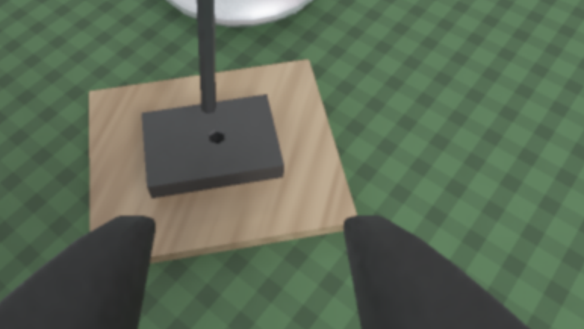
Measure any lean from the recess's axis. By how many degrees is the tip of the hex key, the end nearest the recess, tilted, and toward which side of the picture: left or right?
5° to the left

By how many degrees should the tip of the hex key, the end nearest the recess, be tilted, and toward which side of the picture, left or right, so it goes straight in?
5° to the right

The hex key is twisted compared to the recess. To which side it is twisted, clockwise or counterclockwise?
Clockwise

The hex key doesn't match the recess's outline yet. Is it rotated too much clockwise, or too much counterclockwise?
It's rotated too much clockwise.

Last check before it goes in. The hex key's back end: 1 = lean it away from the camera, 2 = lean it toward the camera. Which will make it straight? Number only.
2

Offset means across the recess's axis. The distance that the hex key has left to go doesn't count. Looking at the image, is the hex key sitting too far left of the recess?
Yes

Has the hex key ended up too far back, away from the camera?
Yes

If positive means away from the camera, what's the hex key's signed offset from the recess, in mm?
+2.4 mm
